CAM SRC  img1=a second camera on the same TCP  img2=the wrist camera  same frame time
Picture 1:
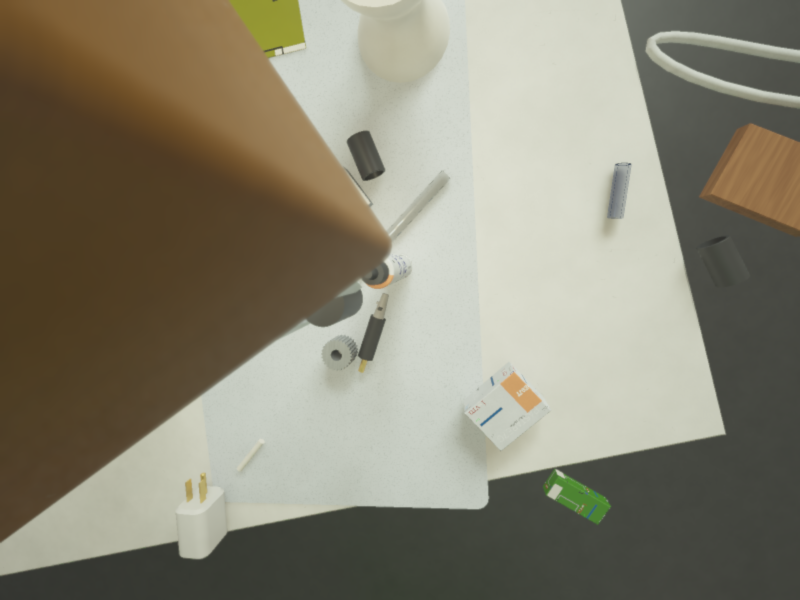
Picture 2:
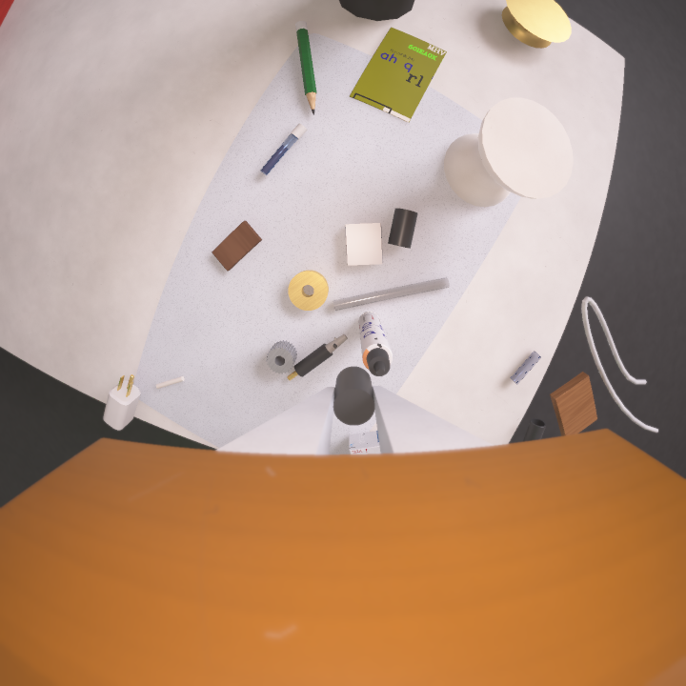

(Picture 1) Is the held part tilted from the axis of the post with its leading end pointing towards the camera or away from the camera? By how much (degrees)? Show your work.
If it were straight, the held part would be seen about 18° from end-on
It's seen about 18° from end-on
Its rear end leans 18 - 18 = 0°
Answer: 0 degrees
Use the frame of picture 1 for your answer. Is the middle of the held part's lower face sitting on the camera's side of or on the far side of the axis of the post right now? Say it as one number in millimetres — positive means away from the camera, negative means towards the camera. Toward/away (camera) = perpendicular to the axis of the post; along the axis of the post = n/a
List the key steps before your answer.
Picture 1: leading end at (344, 298), post at (367, 274)
Picture 2: leading end at (353, 382), post at (380, 372)
Let g be the gap along the axis, d the offset away from picture 1's camera, and s the offset downward in picture 1
s ≈ 7.8 mm
In picture 1 it looks 14.3 mm out along the axis: 0.23 g + 0.97 d - 0.08 s = 14.3
In picture 2 it looks 2.2 mm out along the axis: 0.4 g - 0.46 d + 0.8 s = 2.2
Solving: g = 6.0 mm, d = 14.0 mm
Answer: 14.0
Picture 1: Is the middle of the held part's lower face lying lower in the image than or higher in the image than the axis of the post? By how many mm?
7.8 mm lower
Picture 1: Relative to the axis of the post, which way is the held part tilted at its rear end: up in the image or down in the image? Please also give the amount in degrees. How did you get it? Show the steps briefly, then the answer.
Leading end at (344, 298)
20 mm back along its center line: (330, 301)
If it were straight, that would be at (331, 303)
The difference has a component of 1.5 px up in the image
At about 2.22 px/mm, that's 1.5 / 2.22 = 0.7 mm
Its rear end leans asin(0.7 / 20) = 2° that way, so its leading end points down in the image
Answer: 2 degrees up
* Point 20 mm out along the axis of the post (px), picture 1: (358, 276)
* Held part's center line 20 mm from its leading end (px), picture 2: (353, 397)
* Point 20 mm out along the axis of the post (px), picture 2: (384, 387)
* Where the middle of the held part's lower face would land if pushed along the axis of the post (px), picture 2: (353, 378)
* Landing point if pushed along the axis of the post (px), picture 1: (347, 296)
